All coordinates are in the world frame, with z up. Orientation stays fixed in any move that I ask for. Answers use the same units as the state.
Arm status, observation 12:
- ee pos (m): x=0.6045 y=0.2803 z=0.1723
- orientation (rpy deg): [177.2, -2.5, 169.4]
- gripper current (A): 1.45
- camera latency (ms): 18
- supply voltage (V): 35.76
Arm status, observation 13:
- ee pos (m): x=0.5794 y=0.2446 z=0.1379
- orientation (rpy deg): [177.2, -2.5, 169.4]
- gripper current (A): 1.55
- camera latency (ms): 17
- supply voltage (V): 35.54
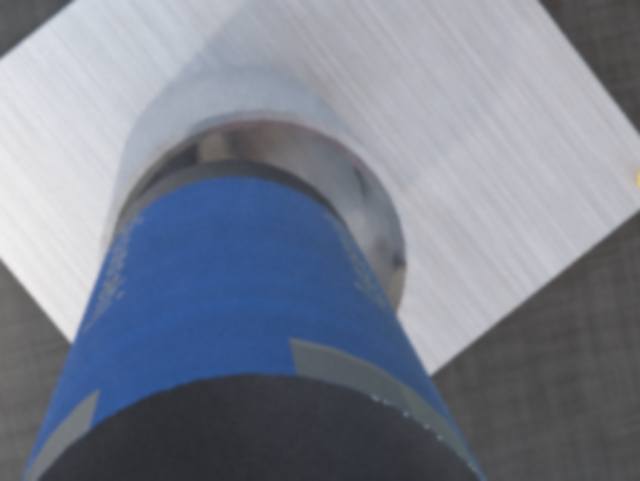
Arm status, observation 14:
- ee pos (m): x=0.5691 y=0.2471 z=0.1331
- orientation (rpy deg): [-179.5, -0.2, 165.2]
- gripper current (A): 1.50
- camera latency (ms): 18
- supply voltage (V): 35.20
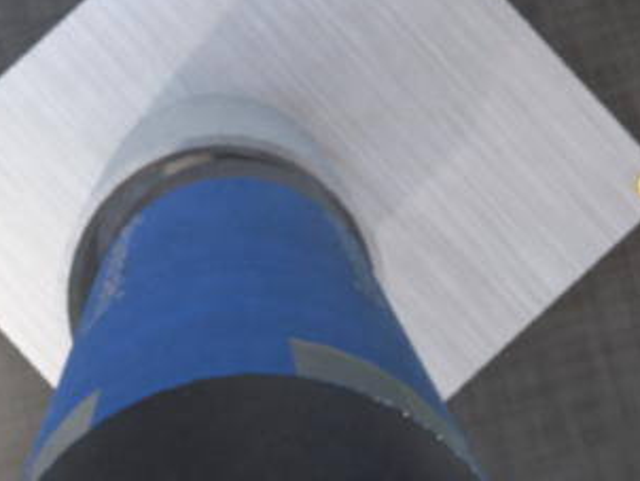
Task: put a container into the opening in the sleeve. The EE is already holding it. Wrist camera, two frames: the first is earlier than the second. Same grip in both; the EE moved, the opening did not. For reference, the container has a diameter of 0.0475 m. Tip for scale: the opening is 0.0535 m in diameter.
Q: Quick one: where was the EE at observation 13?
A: x=0.5794 y=0.2446 z=0.1379
